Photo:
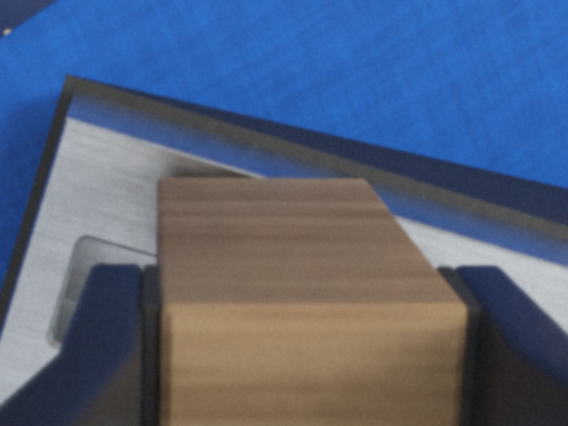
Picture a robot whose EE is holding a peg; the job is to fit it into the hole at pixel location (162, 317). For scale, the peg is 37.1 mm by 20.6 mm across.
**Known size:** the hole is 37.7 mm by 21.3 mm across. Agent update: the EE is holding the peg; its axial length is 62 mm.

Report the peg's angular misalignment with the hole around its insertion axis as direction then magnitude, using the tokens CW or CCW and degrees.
CCW 17
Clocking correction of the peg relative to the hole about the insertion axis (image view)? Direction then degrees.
CW 17 deg
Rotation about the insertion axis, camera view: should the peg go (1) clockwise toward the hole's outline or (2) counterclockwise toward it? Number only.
1
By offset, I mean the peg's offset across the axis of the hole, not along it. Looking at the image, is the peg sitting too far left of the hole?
No
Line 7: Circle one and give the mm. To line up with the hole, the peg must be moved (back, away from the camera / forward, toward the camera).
Back, away from the camera, 16.6 mm
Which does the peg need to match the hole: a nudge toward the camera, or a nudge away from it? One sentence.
It needs a nudge away from the camera.
